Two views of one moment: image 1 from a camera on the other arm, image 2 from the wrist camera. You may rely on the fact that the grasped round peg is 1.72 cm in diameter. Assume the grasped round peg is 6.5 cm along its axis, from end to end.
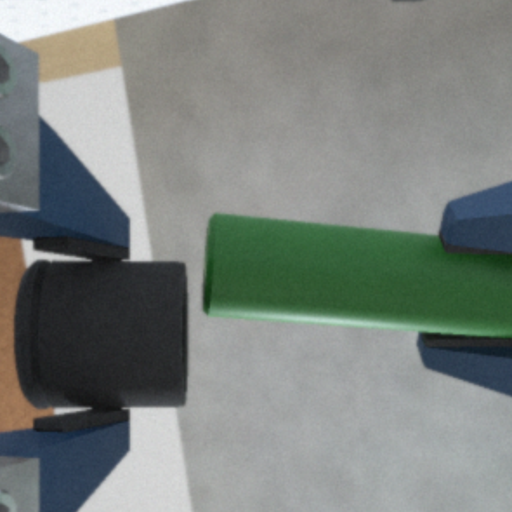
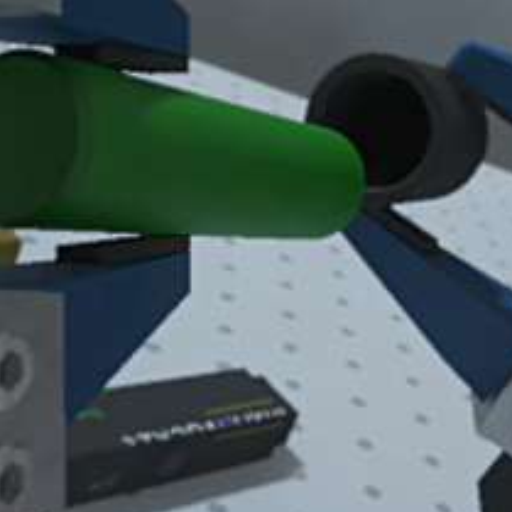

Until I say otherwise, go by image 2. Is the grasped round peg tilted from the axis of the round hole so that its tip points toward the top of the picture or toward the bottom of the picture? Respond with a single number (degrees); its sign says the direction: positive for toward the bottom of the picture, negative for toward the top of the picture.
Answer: 5

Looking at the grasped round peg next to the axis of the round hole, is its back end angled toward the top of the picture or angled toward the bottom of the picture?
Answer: Up

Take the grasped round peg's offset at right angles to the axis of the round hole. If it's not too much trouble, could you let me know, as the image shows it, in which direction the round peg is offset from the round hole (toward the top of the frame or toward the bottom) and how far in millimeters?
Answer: Toward the bottom of the frame, 8 mm

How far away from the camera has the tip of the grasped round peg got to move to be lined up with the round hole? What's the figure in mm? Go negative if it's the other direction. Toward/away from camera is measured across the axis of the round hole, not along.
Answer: -8

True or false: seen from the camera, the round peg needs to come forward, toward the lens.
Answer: True

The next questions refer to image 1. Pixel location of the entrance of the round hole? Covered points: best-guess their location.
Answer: (185, 334)

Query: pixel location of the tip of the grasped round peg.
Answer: (205, 264)

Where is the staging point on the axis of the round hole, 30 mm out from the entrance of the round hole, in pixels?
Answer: (365, 334)

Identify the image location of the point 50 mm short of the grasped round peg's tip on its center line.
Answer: (486, 288)

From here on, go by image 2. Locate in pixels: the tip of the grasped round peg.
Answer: (314, 184)

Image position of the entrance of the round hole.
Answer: (373, 129)

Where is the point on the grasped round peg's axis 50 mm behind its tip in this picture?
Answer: (111, 152)

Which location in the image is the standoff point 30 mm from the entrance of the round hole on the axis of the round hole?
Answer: (283, 123)

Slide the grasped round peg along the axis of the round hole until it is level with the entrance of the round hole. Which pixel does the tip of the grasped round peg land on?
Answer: (323, 183)

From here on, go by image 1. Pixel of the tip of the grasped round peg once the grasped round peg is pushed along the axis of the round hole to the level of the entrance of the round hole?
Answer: (185, 264)
